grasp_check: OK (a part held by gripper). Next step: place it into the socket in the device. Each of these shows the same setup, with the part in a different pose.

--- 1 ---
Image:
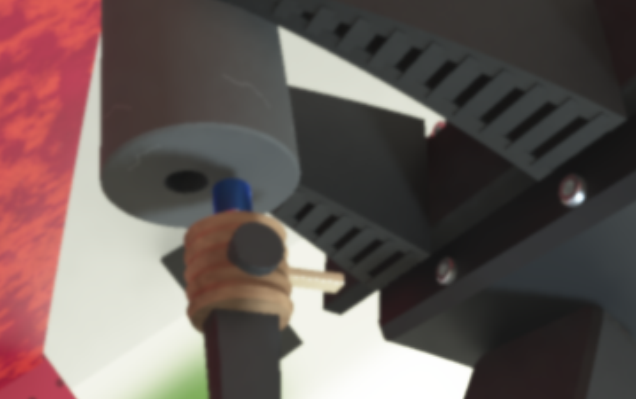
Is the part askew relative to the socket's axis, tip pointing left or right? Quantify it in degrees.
0°

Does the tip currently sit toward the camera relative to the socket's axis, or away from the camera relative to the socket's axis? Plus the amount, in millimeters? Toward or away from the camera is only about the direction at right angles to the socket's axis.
1.8 mm toward

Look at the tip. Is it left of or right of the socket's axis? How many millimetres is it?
5.9 mm right

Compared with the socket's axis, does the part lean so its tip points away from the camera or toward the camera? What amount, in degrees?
4° away

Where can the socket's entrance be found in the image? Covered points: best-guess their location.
(186,182)

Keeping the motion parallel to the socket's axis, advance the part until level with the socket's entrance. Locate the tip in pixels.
(230,173)

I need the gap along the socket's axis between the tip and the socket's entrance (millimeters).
2.4

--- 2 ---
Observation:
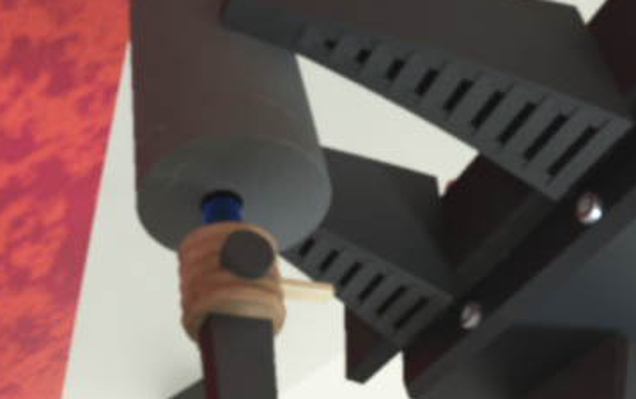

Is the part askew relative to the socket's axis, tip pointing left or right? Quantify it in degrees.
0°

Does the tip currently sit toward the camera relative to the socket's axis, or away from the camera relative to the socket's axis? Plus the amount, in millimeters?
0.0 mm

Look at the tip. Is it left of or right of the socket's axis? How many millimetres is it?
0.0 mm

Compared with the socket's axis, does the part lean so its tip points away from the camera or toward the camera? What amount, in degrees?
0°

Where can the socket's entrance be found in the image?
(221,204)

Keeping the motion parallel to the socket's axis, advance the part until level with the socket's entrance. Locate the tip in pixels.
(221,204)

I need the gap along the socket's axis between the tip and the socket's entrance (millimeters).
0.8

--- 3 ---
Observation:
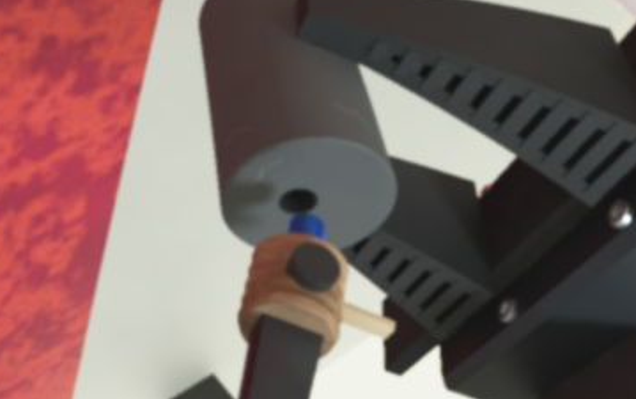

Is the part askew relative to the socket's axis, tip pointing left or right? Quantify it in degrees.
15° right

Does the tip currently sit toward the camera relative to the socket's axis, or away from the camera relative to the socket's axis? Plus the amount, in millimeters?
4.3 mm toward

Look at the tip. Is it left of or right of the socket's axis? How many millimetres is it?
0.7 mm right

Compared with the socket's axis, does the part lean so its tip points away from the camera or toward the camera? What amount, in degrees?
7° away

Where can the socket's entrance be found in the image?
(298,202)

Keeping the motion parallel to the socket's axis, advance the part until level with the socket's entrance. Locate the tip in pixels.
(299,182)

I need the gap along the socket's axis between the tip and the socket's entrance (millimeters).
8.2

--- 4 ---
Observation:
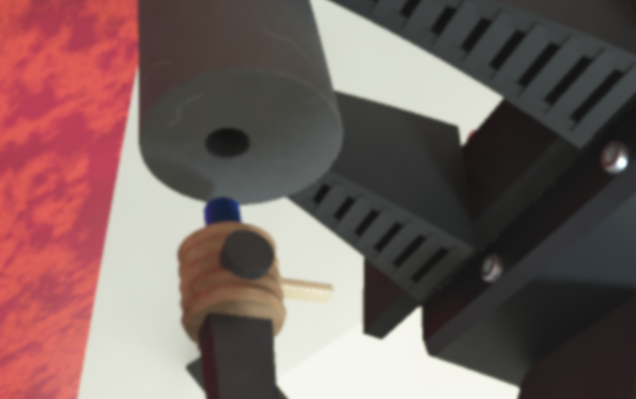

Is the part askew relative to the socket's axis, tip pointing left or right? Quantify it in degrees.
2° left

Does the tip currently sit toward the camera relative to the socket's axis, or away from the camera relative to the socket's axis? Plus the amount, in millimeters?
7.9 mm away

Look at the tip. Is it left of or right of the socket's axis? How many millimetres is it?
1.6 mm left

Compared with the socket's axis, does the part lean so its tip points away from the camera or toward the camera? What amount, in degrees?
3° away

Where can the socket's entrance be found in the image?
(227,143)

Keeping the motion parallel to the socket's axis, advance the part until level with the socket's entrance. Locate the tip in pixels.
(219,181)

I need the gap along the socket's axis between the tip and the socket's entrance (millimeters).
4.9

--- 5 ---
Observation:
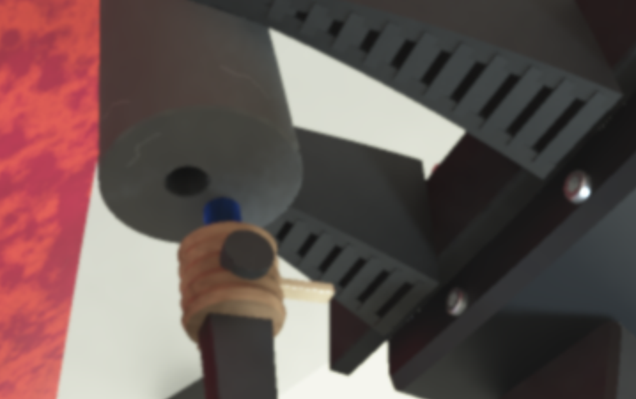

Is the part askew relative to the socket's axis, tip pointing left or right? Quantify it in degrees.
0°

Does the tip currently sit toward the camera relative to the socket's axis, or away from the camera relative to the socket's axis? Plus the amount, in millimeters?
5.4 mm away

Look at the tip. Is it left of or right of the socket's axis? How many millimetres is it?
4.2 mm right

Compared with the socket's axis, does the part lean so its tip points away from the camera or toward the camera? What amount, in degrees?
0°

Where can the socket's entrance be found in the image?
(187,182)

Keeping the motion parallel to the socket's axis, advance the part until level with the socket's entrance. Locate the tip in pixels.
(221,205)

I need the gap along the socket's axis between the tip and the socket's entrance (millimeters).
0.6

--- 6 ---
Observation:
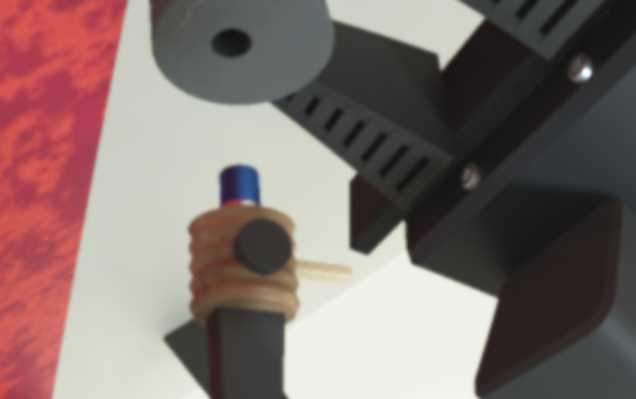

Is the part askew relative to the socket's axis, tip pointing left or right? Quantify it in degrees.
3° right

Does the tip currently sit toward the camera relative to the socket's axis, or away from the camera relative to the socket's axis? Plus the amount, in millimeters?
0.6 mm toward

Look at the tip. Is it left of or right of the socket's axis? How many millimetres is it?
1.3 mm left

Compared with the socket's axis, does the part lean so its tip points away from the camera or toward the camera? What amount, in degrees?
9° toward

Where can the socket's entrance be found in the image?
(231,43)

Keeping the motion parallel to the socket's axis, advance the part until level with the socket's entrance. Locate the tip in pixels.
(222,41)

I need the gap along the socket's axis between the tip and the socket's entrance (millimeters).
25.8
